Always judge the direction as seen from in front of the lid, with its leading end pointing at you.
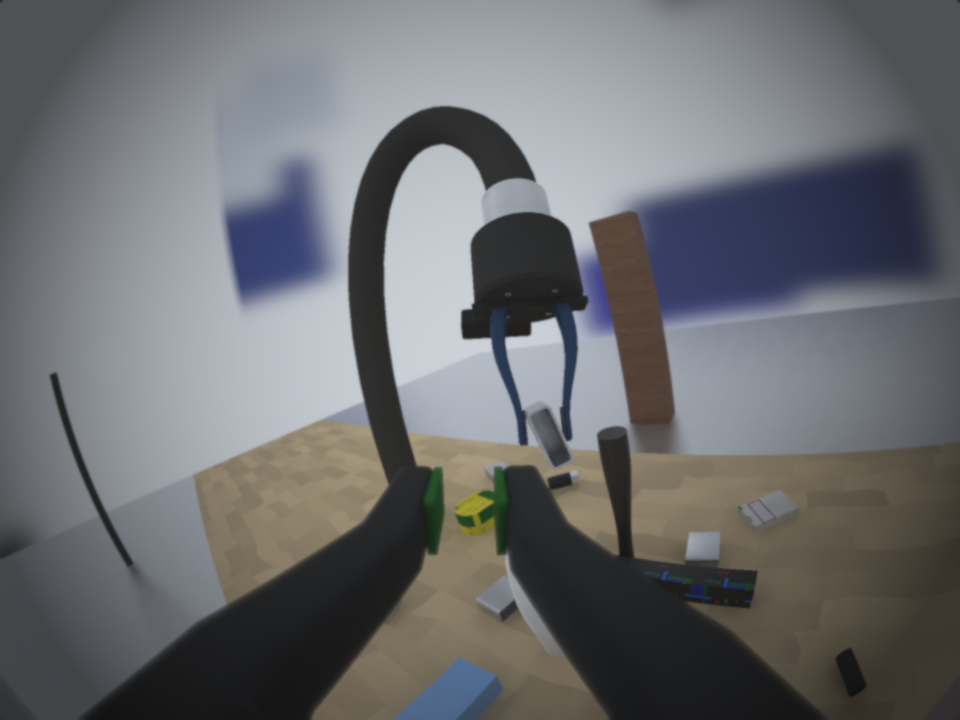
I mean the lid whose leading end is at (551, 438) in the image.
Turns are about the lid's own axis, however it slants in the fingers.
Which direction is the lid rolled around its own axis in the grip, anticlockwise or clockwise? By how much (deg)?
21.3° anticlockwise
